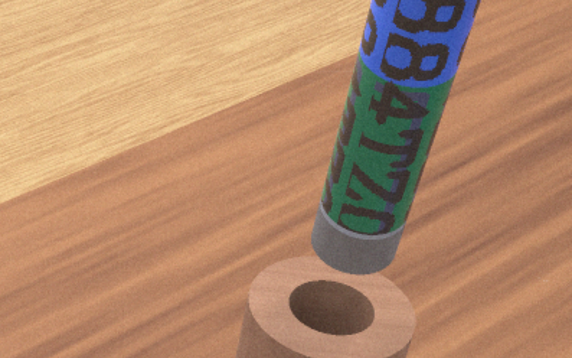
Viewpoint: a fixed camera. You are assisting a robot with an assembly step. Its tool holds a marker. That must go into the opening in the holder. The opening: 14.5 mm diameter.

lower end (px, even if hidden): [352, 247]
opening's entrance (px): [331, 307]
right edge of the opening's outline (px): [374, 317]
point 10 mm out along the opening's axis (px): [344, 259]
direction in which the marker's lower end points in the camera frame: [-0.04, 0.60, 0.80]
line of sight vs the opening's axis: 52.6 degrees
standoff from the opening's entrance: 12 mm
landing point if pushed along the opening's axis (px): [337, 304]
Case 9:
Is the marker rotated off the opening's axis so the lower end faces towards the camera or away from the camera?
away
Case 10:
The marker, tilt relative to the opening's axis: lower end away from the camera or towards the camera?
away
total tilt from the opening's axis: 10.1 degrees
